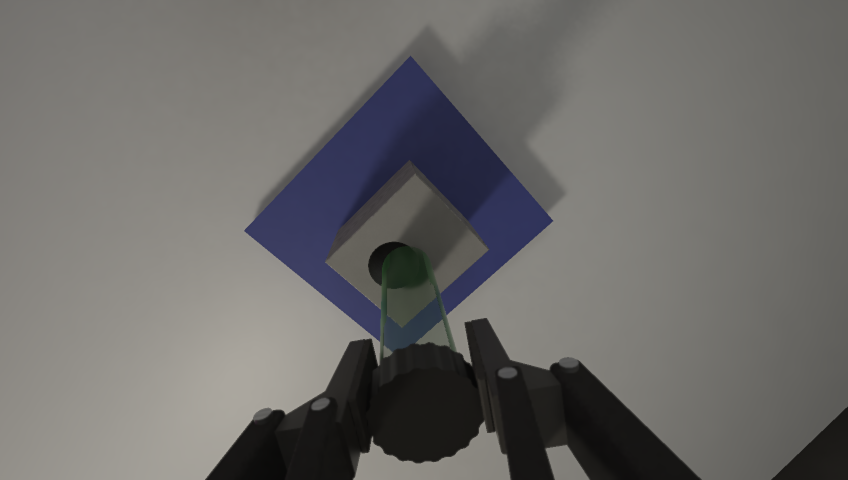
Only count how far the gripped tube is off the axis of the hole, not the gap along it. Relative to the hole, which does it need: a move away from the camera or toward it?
toward
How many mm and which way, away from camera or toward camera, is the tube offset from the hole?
2 mm away from the camera.
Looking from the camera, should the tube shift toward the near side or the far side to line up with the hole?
Near side
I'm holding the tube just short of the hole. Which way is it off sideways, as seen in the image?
Right.
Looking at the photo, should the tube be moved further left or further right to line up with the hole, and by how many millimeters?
Further left, 7 mm
